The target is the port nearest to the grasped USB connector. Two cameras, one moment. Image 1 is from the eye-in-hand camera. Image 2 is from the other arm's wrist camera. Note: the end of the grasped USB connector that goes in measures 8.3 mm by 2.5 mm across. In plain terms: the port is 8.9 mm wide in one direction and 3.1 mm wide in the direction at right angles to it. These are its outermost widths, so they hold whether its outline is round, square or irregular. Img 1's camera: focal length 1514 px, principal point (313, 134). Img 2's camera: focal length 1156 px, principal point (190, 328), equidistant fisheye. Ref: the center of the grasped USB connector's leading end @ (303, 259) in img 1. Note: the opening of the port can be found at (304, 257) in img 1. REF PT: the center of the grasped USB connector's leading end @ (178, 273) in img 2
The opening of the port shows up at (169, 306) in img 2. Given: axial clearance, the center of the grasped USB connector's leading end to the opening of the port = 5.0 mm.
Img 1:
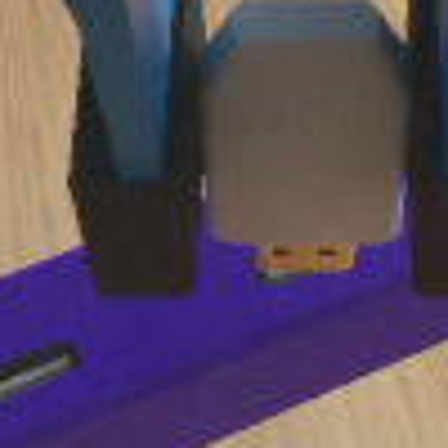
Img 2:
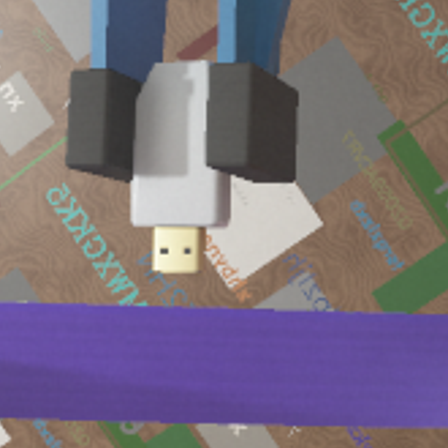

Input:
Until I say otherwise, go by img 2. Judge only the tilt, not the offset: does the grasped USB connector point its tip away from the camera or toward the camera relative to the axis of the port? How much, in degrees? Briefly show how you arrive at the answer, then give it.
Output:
If it were straight, the grasped USB connector would be seen about 91° from end-on
It's seen about 91° from end-on
Its rear end leans 91 - 91 = 0°
=> 0°
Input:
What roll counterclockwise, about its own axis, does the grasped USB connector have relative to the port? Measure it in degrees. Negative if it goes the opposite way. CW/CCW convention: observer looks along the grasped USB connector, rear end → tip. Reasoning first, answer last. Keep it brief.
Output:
Across its tip, its midline runs from (153, 272) to (204, 273)
Matched to the port, that would run from (151, 272) to (205, 274)
So it's rolled about 25° clockwise
=> -25
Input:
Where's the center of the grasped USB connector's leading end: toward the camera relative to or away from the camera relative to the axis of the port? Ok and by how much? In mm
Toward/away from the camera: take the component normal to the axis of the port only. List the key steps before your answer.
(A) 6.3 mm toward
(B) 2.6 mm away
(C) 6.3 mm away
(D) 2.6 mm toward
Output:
Img 2: tip at (178, 273), port at (169, 306)
Img 1: tip at (303, 259), port at (304, 257)
Let g be the gap along the axis, d the offset away from img 2's camera, and s the offset to the right in img 2
s ≈ 1.2 mm
In img 2 it looks 5.0 mm out along the axis: 1.0 g + 0.01 d = 5.0
In img 1 it looks -0.1 mm out along the axis: 0.49 g - 0.8 d - 0.35 s = -0.1
Solving: g = 5.0 mm, d = 2.6 mm
=> B
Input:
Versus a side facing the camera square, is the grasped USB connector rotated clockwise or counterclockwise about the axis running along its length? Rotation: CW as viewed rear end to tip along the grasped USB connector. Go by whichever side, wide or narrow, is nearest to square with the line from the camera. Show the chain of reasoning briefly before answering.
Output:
Across its tip, its midline runs from (153, 272) to (204, 273)
Square to the camera, that would run from (151, 272) to (205, 274)
So it's rolled about 23° clockwise
=> Clockwise
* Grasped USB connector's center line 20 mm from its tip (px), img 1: (305, 121)
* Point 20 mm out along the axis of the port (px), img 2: (173, 170)
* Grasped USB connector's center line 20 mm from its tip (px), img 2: (182, 139)
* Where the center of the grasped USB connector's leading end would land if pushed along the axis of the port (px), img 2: (177, 306)
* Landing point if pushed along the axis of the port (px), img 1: (303, 287)
